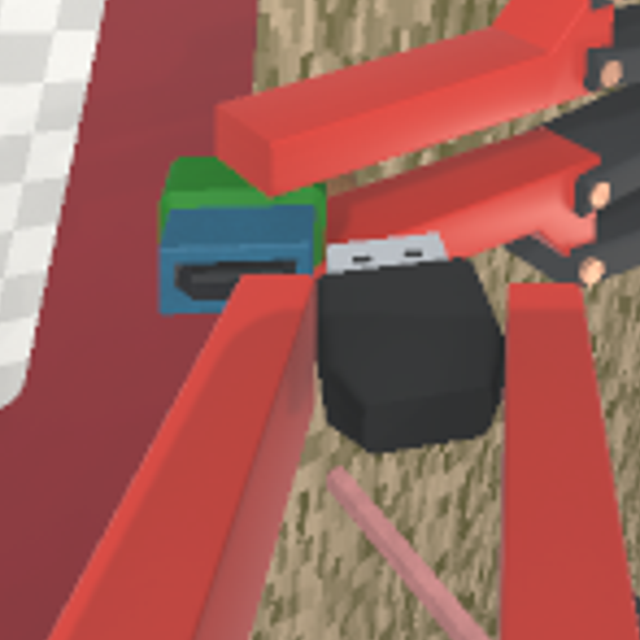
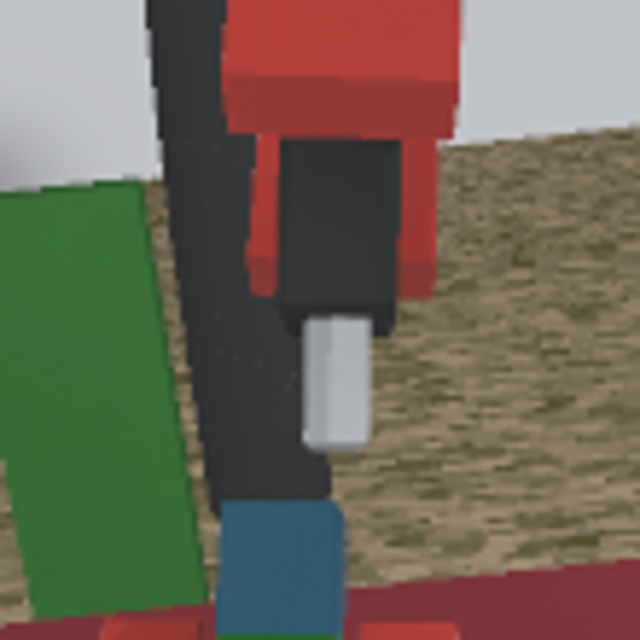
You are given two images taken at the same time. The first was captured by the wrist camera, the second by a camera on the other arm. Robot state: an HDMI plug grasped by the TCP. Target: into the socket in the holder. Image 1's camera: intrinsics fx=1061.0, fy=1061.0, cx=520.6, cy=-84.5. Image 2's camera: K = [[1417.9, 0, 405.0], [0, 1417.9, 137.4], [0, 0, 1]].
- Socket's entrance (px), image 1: [236, 280]
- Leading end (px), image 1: [382, 254]
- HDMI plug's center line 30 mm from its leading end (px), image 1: [428, 419]
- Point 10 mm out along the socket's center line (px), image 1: [229, 329]
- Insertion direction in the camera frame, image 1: [-0.18, -0.24, 0.96]
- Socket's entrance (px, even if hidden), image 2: [288, 510]
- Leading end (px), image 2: [336, 448]
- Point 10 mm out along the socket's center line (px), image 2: [293, 391]
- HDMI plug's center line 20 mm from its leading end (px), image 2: [340, 182]
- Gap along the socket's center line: 3 mm
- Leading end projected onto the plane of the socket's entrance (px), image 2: [335, 489]
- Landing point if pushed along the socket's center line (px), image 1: [381, 241]
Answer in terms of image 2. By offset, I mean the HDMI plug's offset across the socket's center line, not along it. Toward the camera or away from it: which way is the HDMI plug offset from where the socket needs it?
Toward
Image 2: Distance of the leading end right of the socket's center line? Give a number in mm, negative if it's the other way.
+4
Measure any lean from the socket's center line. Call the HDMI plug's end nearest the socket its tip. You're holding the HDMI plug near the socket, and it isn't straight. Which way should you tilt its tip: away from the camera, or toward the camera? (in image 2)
toward
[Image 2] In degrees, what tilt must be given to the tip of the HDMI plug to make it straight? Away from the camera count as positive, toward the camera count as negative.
-6°
